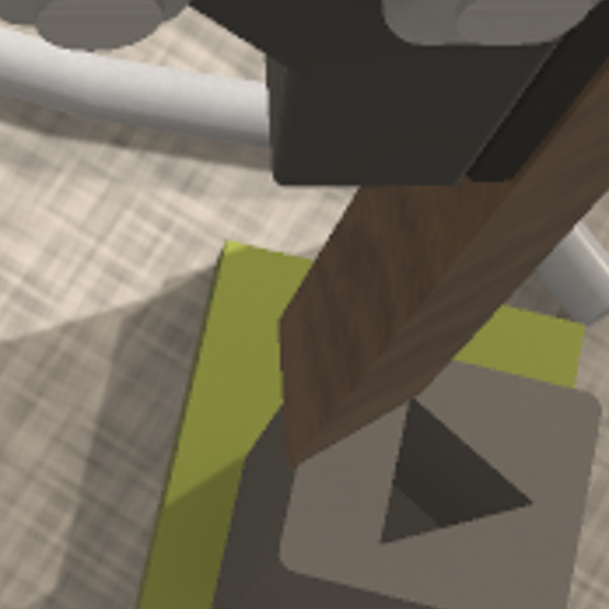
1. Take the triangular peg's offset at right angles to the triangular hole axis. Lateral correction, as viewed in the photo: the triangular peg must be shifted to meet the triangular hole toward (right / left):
Right
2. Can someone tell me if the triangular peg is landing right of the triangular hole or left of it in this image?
It's landing left of it.
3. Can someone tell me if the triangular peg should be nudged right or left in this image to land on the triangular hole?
It should be nudged right.
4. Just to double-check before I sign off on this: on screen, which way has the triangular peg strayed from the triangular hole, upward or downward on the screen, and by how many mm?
Upward, 4 mm
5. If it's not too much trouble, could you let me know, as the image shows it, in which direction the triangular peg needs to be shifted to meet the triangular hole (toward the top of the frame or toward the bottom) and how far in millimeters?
Toward the bottom of the frame, 4 mm
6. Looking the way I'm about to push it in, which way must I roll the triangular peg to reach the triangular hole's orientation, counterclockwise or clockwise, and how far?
Clockwise, 15.1°.
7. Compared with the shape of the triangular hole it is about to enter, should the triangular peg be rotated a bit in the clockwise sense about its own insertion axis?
Yes
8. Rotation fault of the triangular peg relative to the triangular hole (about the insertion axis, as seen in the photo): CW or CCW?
CCW
